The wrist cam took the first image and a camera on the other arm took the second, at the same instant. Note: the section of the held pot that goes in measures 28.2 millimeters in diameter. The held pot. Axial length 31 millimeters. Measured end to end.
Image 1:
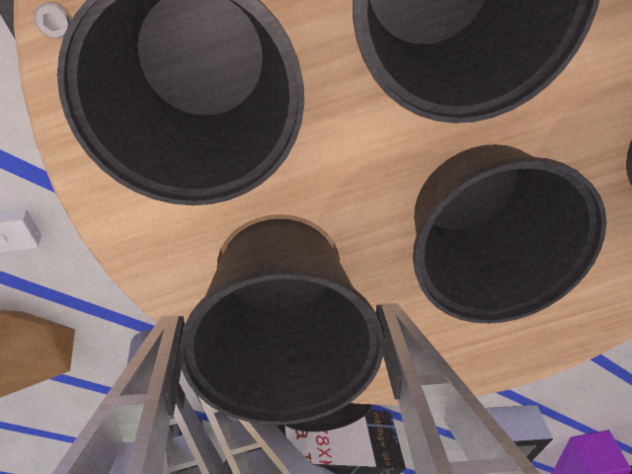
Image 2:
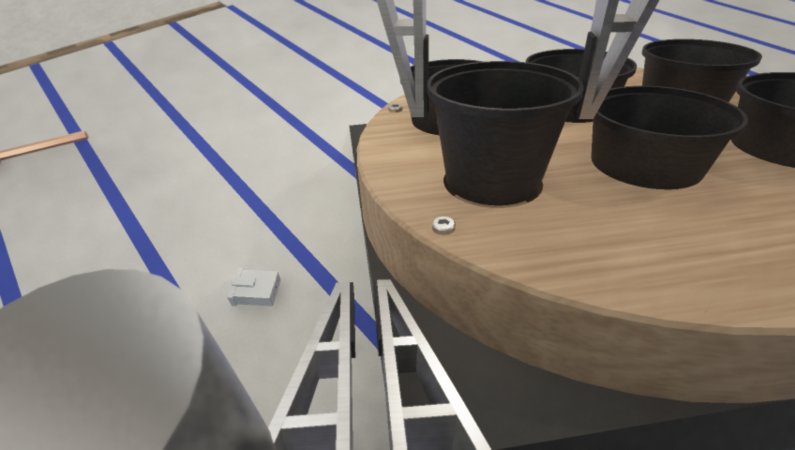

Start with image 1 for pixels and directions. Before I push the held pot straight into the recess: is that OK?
Yes. It's lined up and straight, so guide it straight in.
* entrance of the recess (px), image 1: [279, 267]
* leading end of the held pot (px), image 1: [279, 268]
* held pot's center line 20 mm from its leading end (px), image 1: [281, 321]
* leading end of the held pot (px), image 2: [492, 180]
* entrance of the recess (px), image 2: [492, 181]
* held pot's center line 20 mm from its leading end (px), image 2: [498, 119]
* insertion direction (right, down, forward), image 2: [0.05, 0.81, 0.59]
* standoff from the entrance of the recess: 0.1 mm
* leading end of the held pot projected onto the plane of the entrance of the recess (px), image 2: [492, 181]
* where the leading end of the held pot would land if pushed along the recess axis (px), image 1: [279, 267]

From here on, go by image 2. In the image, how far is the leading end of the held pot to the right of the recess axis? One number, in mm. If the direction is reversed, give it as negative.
0.0
